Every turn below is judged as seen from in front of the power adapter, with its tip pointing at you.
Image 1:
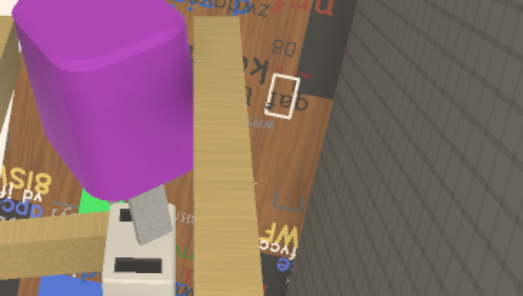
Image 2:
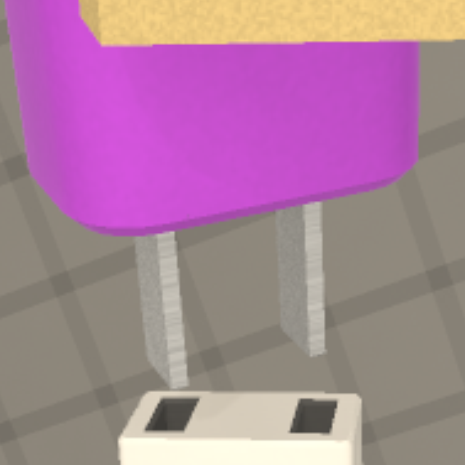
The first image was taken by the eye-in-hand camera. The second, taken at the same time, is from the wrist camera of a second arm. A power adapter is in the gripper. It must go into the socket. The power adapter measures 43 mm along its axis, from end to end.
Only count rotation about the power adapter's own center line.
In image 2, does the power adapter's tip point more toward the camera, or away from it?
Away
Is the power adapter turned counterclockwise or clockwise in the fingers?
Clockwise
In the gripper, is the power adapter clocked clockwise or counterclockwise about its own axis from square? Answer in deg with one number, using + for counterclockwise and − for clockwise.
-29
